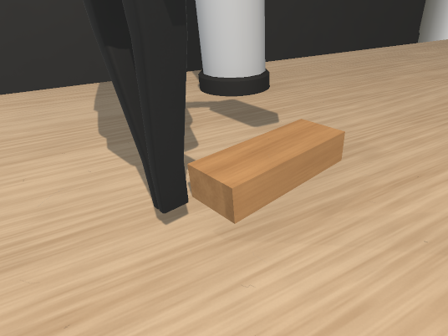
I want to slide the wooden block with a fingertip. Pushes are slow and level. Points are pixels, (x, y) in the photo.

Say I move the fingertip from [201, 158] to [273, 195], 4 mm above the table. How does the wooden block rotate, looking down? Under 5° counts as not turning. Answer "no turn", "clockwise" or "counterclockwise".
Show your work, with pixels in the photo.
In the photo, it goes mostly right.
The center of mass is at [274, 161]. Projected to the push's height, it's at [273, 171].
The push's line passes below the center of mass.
Pushing right, below the center of mass, turns it counterclockwise.
Answer: counterclockwise
